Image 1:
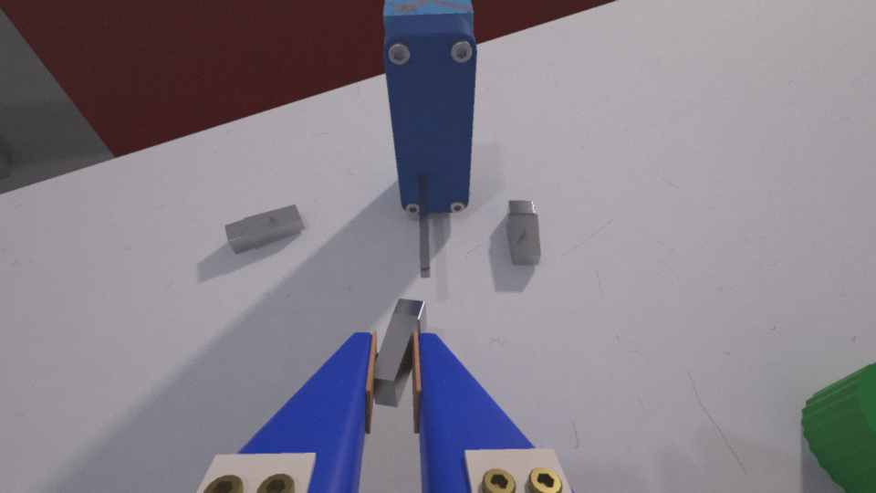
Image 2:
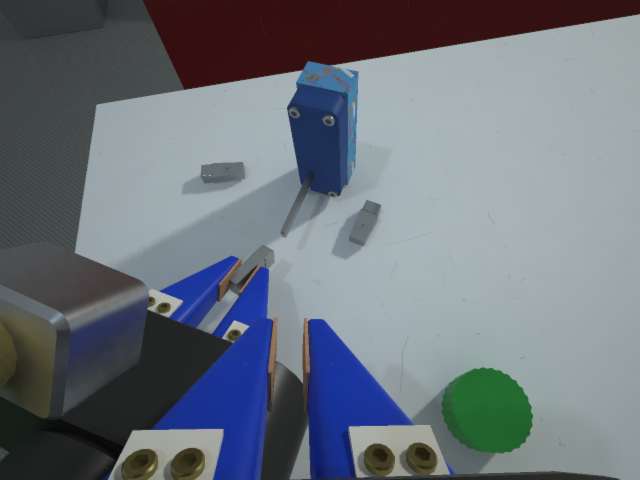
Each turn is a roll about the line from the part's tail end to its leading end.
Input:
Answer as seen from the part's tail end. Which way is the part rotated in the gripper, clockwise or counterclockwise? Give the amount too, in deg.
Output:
Counterclockwise, 6.2°
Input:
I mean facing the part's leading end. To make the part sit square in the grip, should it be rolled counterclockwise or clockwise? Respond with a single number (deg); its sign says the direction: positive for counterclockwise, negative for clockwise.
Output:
6.2
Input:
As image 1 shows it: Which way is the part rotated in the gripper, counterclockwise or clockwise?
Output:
Counterclockwise
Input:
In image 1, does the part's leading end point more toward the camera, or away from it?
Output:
Away
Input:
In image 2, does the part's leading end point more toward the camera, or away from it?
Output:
Away
